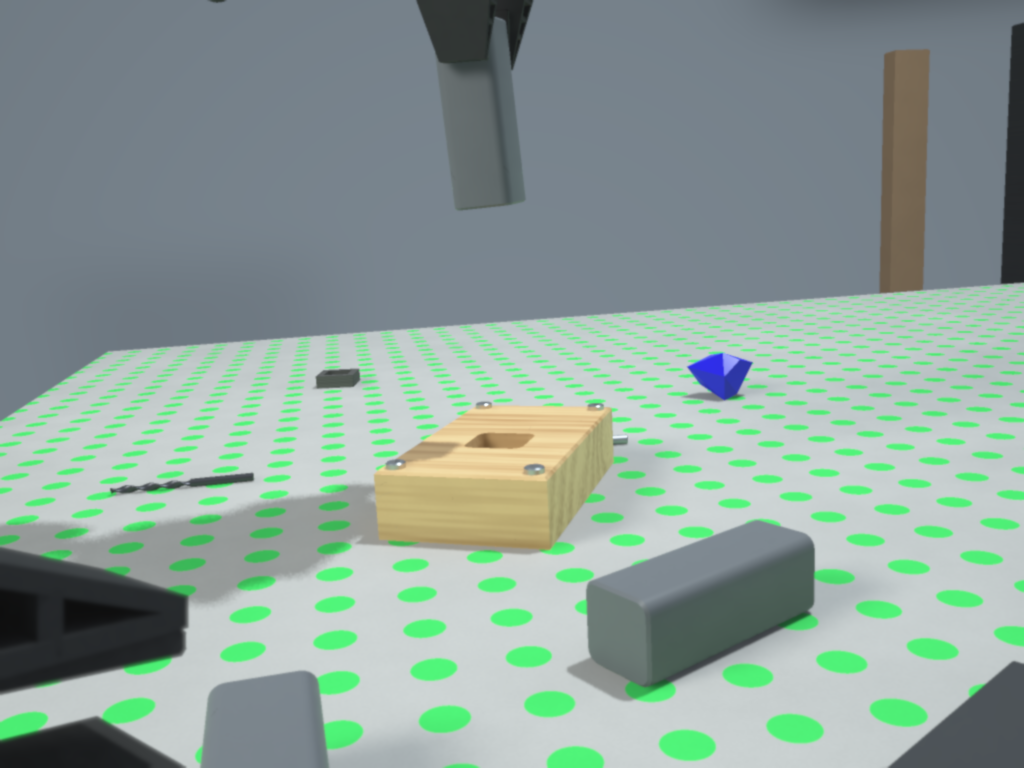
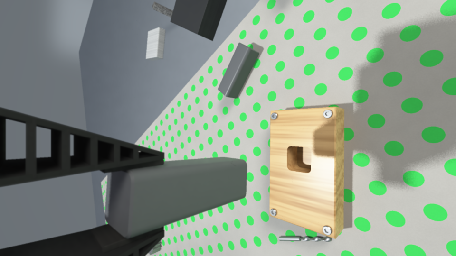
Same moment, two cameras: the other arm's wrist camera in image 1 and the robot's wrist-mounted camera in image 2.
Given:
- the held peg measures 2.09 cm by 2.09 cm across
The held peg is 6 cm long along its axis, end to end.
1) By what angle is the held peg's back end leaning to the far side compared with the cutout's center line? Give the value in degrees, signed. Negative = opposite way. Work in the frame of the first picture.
-2
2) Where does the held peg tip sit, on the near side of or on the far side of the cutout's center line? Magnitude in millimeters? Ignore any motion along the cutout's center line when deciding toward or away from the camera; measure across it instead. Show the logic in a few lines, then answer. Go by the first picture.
The first picture: tip at (491, 206), cutout at (500, 440)
The second picture: tip at (232, 176), cutout at (298, 159)
Let g be the gap along the axis, d the offset away from the first picture's camera, and s the offset to the right in the first picture
s ≈ 1.4 mm
In the first picture it looks 80.1 mm out along the axis: 0.97 g + 0.25 d = 80.1
In the second picture it looks 1.2 mm across the axis (down is positive): 1.0 d = 1.2
Solving: g = 82.3 mm, d = 1.2 mm
Answer: 1.2 mm to the far side
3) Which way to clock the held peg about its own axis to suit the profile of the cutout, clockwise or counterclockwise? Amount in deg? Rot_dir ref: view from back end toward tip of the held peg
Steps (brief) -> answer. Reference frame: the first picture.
Across its tip, its midline runs from (464, 208) to (517, 203)
Matched to the cutout, that would run from (464, 208) to (517, 203)
So it's rolled about 0°
Answer: 0°
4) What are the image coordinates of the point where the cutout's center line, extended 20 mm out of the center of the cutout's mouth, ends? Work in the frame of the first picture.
(496, 385)
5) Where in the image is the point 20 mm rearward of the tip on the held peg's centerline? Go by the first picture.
(483, 146)
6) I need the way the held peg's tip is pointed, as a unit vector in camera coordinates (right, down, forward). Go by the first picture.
[0.12, 0.97, 0.22]
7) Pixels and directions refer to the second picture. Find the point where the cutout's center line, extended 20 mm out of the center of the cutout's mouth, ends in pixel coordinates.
(287, 161)
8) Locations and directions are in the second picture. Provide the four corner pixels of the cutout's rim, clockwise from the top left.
(287, 145), (311, 147), (311, 173), (286, 169)
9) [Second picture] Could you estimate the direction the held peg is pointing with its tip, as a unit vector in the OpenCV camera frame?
[0.64, 0.06, 0.76]
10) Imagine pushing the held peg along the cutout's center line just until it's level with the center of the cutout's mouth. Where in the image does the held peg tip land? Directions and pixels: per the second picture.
(297, 160)
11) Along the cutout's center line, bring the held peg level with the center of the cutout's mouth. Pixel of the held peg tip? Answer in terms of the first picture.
(503, 439)
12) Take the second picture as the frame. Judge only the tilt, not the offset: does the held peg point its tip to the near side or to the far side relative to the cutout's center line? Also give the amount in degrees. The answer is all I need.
4° to the far side
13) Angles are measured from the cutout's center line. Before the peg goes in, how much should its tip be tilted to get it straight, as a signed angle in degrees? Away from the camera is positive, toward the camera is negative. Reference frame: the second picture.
-4°
